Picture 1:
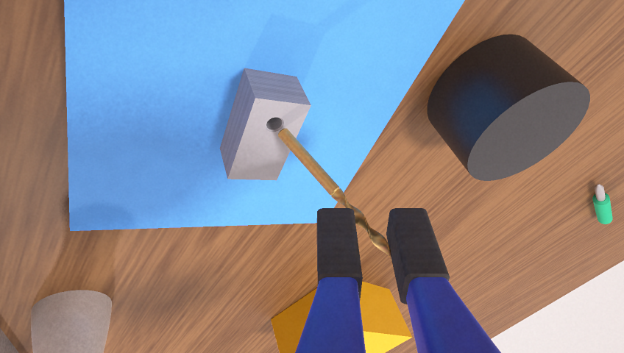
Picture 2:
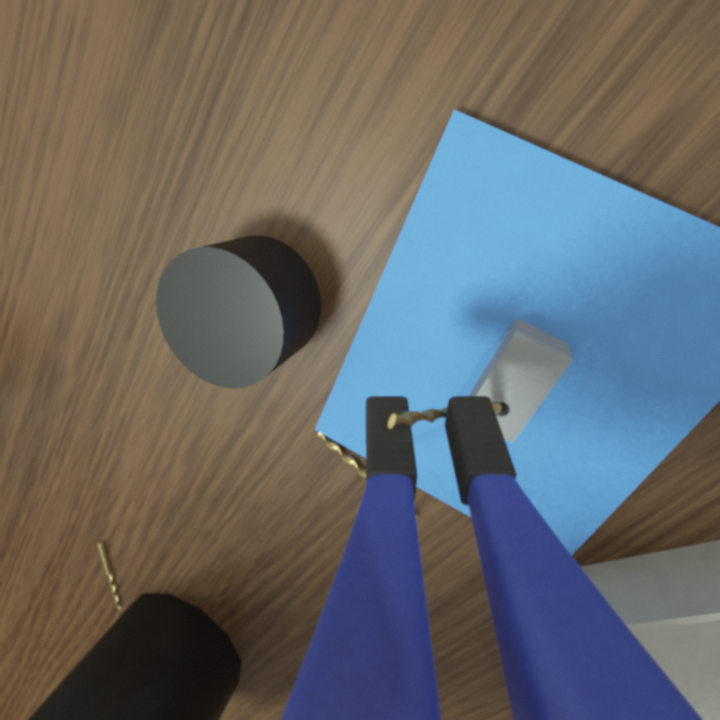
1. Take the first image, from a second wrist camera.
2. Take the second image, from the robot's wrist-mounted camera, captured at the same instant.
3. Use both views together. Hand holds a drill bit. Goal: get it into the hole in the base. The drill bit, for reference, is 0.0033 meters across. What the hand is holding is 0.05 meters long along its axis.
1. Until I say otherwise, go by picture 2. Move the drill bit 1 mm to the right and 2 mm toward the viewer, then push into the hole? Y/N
No. That move goes the wrong way. Tilt the drill bit's tail end 23° to the right and 20° away from the viewer, pivoting on its leading end. Move the drill bit 1 mm to the right and 2 mm away from the viewer. Then push it straight in.
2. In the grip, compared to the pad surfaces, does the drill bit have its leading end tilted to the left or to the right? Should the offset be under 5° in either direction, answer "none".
right
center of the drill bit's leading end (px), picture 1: (281, 131)
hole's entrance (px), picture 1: (274, 124)
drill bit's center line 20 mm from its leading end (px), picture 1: (328, 184)
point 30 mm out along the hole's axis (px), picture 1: (307, 208)
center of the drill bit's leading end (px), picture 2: (496, 407)
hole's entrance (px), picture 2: (501, 410)
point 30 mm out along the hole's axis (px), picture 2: (496, 469)
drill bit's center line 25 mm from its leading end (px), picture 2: (453, 413)
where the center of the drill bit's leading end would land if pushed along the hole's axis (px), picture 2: (496, 404)
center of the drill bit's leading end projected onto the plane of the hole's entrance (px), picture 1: (280, 127)
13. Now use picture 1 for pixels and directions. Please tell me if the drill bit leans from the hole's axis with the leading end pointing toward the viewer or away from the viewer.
toward
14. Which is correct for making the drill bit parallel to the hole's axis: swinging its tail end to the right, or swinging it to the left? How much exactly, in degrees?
19° left
